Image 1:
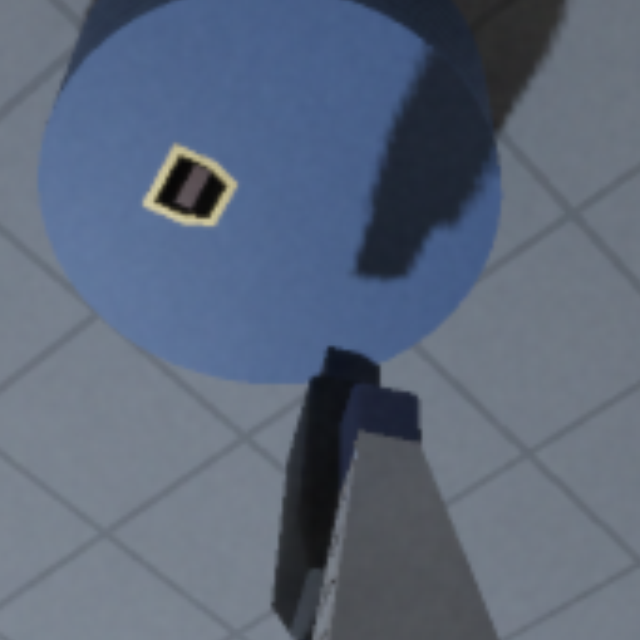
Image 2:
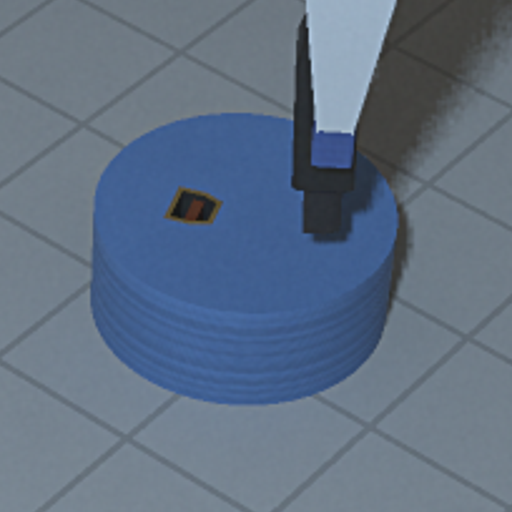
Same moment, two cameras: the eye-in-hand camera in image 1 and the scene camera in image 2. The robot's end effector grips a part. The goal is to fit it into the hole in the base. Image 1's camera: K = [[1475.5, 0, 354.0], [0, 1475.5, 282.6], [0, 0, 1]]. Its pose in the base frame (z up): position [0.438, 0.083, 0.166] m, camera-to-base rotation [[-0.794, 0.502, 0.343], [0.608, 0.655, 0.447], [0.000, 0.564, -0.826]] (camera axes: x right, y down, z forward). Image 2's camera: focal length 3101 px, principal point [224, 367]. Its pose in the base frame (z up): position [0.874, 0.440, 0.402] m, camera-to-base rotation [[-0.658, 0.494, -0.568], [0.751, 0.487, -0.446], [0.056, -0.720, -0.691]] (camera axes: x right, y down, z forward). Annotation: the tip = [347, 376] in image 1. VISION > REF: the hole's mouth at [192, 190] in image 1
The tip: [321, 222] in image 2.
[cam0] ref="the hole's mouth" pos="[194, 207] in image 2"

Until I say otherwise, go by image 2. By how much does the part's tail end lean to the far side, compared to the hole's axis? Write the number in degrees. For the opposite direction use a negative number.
+5
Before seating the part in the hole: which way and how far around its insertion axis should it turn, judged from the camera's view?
clockwise 14°
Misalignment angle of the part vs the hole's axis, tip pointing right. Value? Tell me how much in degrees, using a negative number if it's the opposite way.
+3
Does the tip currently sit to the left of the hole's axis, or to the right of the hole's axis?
Right
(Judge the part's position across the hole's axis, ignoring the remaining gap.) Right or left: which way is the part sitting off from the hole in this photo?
right
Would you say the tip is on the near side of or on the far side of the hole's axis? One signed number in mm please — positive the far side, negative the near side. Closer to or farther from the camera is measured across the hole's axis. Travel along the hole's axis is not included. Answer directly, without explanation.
-15
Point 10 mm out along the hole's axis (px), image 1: [185, 231]
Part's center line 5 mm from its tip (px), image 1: [346, 397]
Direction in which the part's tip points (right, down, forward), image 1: [0.02, -0.48, 0.88]
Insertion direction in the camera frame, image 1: [0.00, -0.56, 0.83]
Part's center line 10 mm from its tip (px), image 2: [323, 179]
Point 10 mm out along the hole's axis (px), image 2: [196, 168]
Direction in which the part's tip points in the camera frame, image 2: [-0.01, 0.78, 0.62]
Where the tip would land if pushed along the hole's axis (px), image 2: [316, 269]
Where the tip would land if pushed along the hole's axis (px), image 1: [348, 322]
